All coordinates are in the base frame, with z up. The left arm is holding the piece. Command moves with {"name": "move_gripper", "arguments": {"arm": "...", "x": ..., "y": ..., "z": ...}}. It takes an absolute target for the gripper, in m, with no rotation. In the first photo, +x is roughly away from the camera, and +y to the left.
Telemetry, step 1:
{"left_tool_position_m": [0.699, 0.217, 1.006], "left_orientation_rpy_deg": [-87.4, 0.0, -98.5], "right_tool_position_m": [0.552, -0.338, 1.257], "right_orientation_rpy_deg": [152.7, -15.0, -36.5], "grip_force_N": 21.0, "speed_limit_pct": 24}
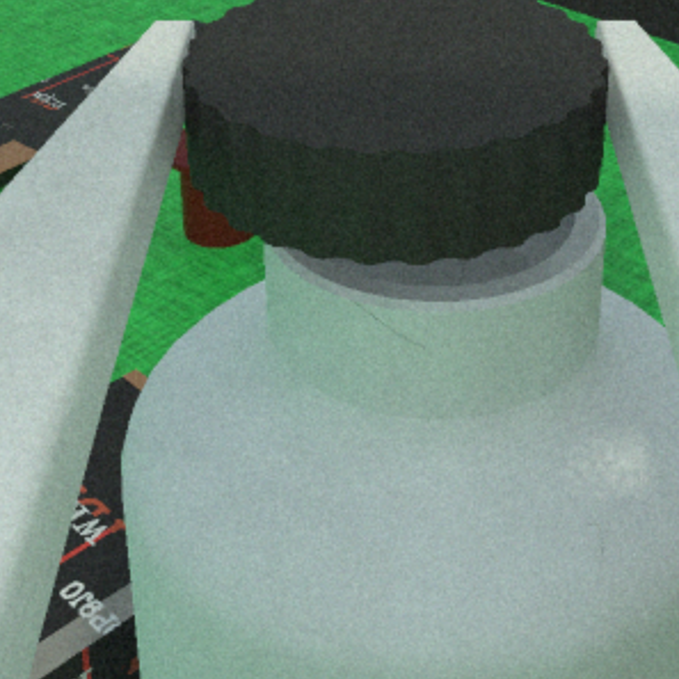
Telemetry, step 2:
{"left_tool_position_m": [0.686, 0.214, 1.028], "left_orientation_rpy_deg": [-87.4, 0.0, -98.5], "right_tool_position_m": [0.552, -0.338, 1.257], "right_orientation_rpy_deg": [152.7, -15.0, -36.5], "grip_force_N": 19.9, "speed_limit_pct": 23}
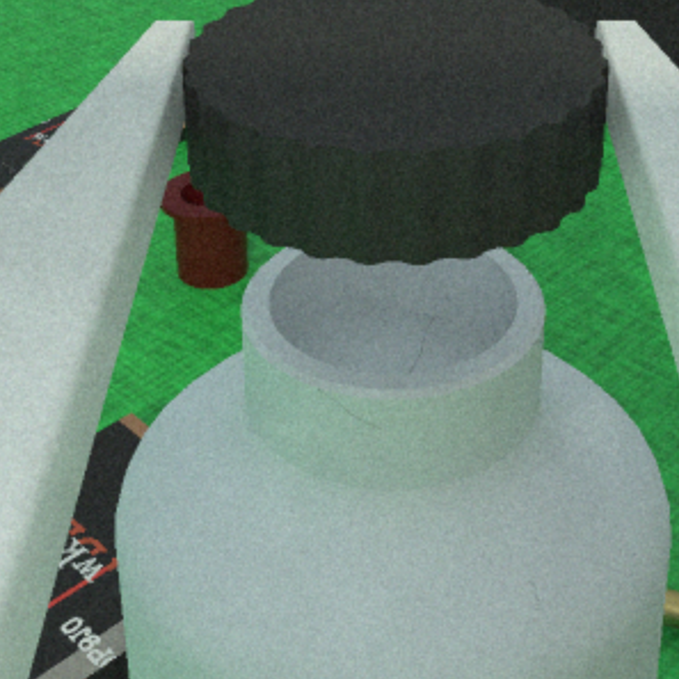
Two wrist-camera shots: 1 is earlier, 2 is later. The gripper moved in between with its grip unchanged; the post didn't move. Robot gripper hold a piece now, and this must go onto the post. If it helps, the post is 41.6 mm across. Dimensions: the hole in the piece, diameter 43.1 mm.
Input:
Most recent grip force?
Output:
19.9 N
